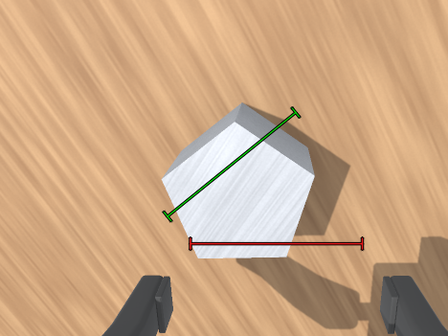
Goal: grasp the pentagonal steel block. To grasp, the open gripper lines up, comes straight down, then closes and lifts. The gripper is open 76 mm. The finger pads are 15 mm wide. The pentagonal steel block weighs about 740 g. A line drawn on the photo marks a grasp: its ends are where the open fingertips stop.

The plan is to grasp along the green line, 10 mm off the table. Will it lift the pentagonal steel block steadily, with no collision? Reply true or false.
true
